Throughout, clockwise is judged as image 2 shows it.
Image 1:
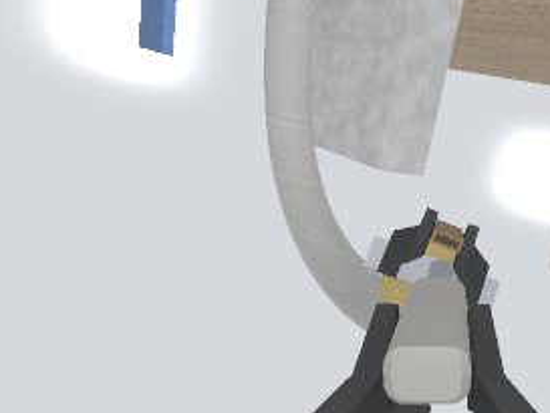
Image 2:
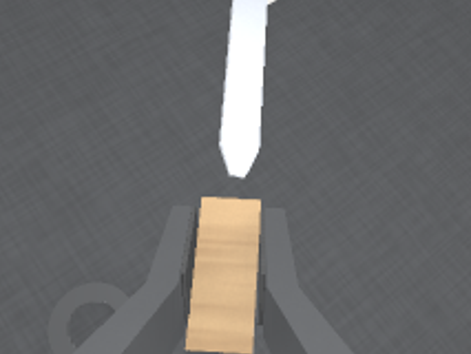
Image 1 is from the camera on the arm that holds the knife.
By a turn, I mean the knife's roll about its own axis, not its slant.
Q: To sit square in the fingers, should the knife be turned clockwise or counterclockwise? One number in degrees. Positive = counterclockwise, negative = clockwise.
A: 0
